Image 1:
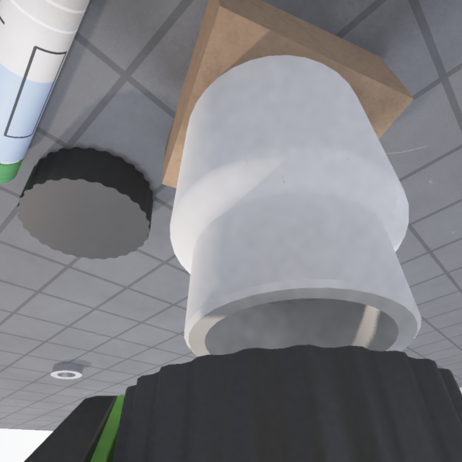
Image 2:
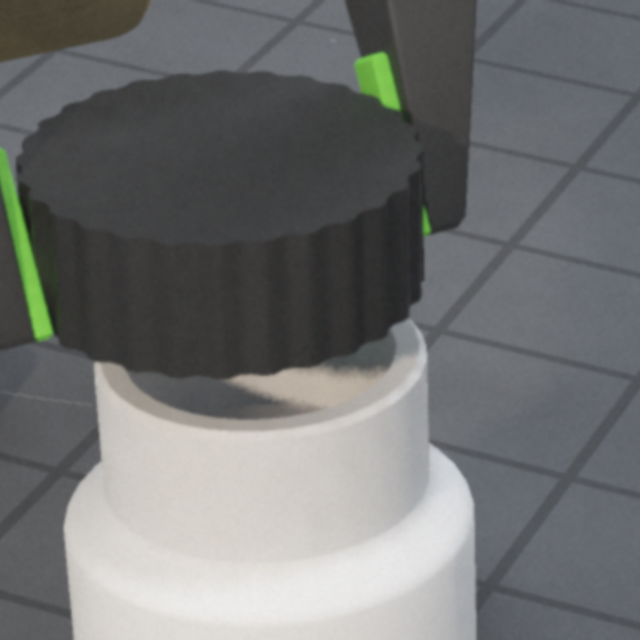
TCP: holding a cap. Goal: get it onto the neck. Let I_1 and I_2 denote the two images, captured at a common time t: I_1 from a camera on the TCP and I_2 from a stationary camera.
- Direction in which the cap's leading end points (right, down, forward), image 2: [0.03, 0.84, 0.53]
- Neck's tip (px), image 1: [298, 344]
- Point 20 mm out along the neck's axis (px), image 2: [251, 196]
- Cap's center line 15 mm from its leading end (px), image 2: [219, 164]
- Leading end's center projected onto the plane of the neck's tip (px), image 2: [228, 355]
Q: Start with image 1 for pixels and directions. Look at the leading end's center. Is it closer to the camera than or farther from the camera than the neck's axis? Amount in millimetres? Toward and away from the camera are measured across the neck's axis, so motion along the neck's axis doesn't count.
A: Closer, 1 mm
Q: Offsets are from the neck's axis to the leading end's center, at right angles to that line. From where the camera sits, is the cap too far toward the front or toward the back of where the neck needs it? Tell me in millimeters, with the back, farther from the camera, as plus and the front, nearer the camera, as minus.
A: -1 mm
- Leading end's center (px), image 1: [282, 404]
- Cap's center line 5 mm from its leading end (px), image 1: [287, 444]
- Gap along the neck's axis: 9 mm
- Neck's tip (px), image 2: [259, 351]
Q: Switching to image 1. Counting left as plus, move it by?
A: -3 mm
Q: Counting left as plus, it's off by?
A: 3 mm
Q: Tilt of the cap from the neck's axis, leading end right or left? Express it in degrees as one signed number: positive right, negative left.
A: -1
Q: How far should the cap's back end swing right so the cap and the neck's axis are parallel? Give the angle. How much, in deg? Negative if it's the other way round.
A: -1
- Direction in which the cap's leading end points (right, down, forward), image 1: [-0.01, -0.76, 0.66]
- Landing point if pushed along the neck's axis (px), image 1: [277, 342]
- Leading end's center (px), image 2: [224, 283]
